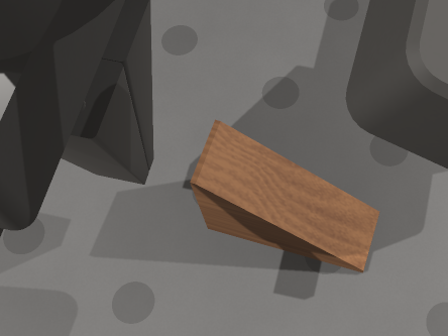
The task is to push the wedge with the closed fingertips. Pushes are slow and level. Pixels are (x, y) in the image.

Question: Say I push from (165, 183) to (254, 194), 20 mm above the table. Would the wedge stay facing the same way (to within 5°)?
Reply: Yes
